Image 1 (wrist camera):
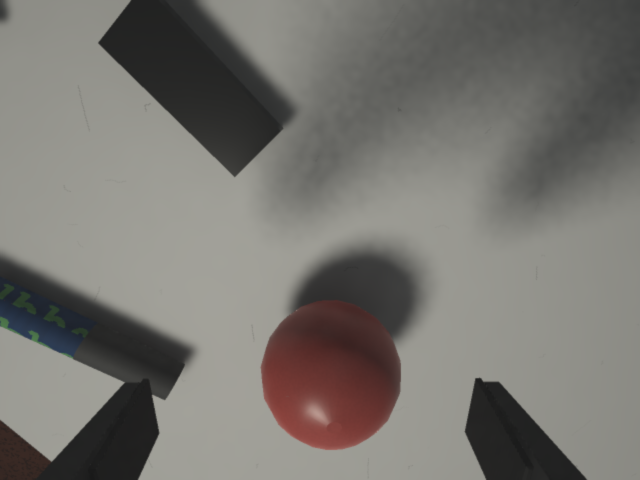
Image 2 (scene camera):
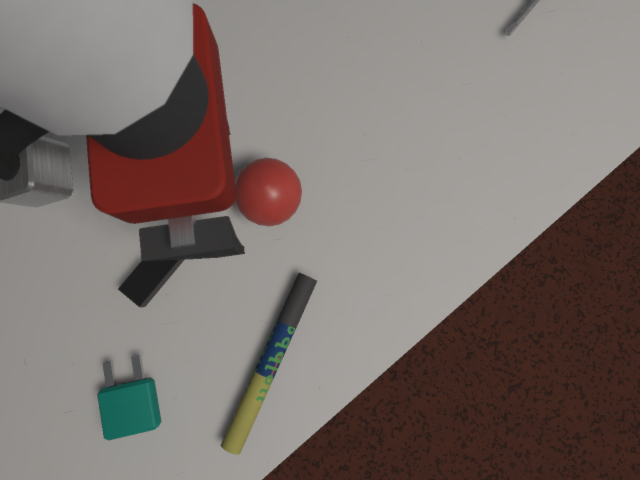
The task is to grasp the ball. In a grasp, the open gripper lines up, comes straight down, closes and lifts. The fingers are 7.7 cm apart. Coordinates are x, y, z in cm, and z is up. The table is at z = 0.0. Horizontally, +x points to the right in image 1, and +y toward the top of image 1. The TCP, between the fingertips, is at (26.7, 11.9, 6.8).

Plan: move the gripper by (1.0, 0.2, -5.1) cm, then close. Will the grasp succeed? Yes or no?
No

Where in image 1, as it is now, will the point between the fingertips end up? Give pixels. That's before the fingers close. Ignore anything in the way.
(341, 296)

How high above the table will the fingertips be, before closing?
1.8 cm

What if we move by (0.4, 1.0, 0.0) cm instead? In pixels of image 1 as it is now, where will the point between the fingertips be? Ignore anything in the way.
(331, 372)

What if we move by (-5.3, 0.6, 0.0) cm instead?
(88, 387)

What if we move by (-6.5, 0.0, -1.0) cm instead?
(69, 379)

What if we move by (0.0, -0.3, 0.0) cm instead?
(313, 413)

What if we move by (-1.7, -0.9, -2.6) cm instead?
(259, 365)

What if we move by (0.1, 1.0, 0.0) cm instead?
(318, 370)
